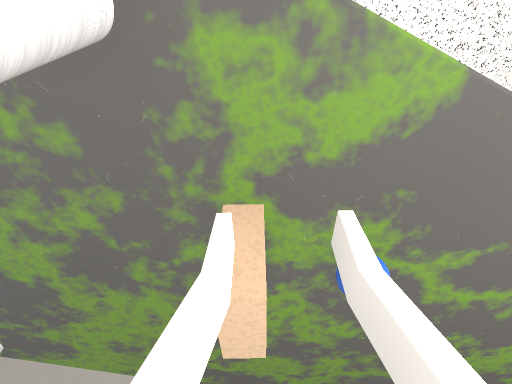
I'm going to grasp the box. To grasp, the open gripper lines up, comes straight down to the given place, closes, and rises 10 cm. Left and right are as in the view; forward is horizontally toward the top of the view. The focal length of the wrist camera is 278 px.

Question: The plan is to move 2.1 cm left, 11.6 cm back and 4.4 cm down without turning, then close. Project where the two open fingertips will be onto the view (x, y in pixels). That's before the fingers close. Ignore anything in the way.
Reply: (218, 289) and (272, 288)

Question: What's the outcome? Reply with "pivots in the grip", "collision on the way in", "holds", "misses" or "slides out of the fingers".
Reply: holds
